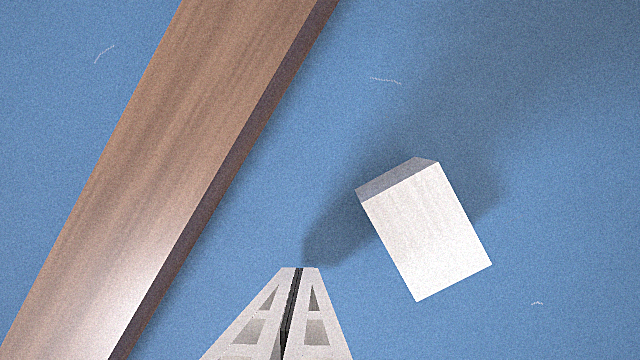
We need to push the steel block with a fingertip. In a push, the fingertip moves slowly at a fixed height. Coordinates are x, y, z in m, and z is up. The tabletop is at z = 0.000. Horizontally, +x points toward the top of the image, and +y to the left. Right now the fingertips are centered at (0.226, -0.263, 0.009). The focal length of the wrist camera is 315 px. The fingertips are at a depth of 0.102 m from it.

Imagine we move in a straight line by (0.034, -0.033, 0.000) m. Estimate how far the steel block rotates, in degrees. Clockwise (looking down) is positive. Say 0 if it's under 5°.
55
